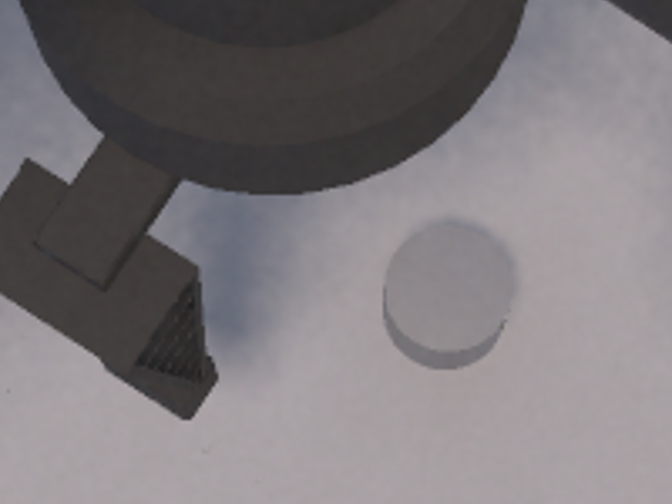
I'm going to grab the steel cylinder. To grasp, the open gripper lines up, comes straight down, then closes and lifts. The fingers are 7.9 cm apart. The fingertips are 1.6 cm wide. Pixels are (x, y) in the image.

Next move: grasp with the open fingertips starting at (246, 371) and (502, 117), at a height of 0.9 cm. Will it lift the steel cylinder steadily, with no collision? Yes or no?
No
